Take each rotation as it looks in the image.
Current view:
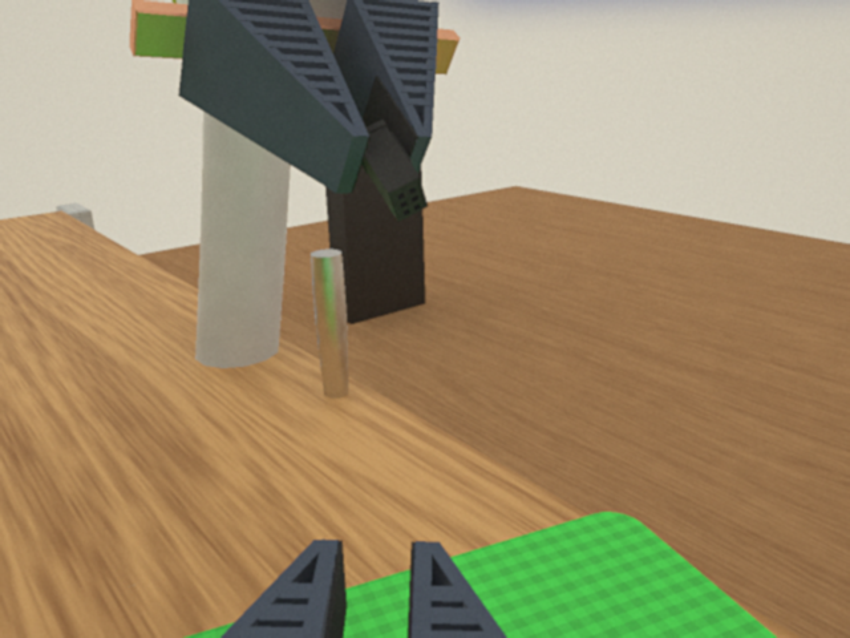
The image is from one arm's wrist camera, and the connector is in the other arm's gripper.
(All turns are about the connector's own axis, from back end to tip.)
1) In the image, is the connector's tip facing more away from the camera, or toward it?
Toward
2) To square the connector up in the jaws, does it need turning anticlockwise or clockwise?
Clockwise
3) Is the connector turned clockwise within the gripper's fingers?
No
